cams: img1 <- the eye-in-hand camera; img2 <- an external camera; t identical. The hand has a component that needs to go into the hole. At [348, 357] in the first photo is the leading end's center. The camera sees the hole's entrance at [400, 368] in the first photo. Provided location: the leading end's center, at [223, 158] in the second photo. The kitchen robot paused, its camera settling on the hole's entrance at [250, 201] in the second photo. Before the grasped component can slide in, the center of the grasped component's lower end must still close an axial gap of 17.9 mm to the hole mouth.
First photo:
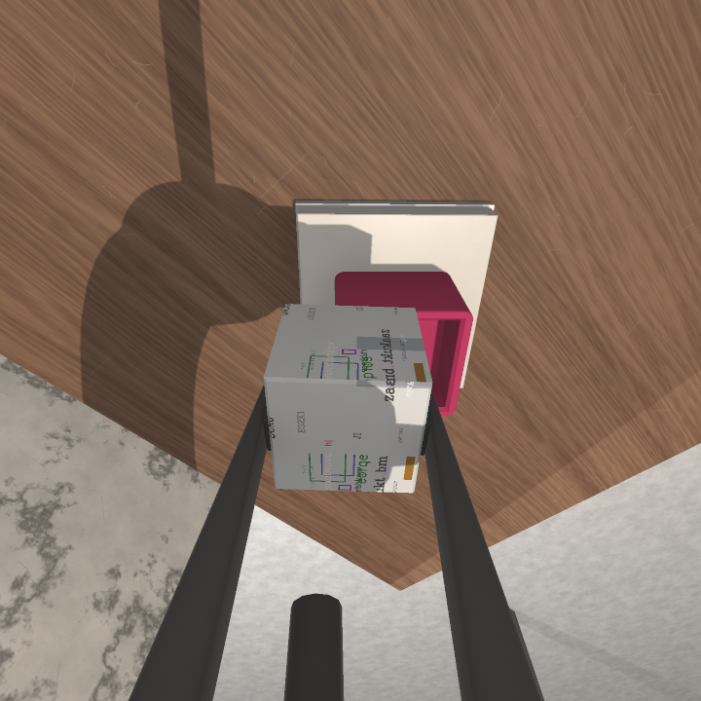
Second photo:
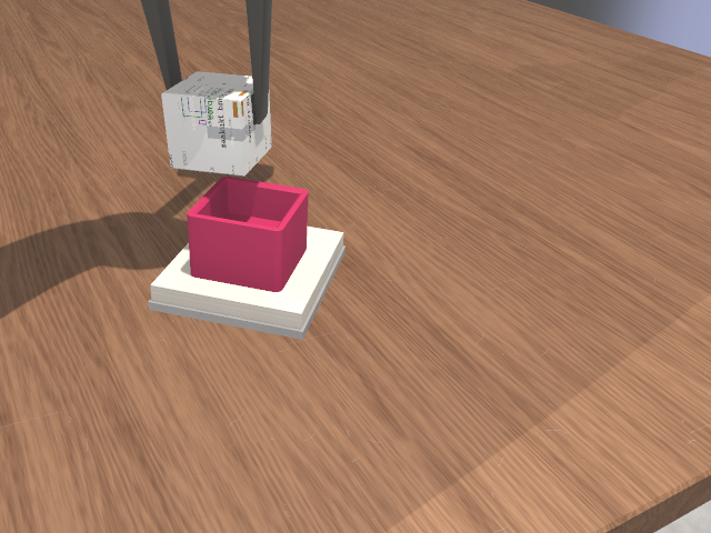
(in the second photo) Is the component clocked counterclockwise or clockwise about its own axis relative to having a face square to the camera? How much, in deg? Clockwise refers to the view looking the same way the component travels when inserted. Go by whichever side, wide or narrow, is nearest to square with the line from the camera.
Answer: 24° clockwise
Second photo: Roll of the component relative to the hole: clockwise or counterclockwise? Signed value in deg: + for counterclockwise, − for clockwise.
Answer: -1
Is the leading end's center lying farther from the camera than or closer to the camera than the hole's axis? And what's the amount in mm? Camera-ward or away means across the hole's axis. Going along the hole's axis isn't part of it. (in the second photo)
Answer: 27 mm farther
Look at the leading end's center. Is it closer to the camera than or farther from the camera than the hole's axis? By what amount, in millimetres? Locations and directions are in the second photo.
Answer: 27 mm farther
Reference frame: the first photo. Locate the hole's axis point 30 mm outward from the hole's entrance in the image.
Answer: [409, 411]
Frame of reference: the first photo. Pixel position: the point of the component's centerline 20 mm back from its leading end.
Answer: [347, 388]
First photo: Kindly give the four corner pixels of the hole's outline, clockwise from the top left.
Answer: [347, 322], [461, 321], [445, 409], [345, 410]
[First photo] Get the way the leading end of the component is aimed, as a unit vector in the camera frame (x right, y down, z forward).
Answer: [0.01, -0.55, 0.83]
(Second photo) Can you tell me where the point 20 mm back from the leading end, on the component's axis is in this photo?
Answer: [220, 128]
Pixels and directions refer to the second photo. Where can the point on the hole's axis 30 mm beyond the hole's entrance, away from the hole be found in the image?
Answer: [249, 157]
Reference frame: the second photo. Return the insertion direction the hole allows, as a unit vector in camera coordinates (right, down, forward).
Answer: [-0.07, 0.85, 0.52]
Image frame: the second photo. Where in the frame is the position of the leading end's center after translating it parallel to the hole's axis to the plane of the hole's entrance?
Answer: [223, 183]
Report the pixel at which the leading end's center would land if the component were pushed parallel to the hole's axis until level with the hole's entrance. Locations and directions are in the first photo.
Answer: [347, 335]
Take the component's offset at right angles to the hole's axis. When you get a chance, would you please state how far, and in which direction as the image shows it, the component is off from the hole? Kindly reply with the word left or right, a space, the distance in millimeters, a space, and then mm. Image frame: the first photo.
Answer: left 22 mm
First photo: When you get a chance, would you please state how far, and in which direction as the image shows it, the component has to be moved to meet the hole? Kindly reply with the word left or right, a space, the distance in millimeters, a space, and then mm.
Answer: right 22 mm
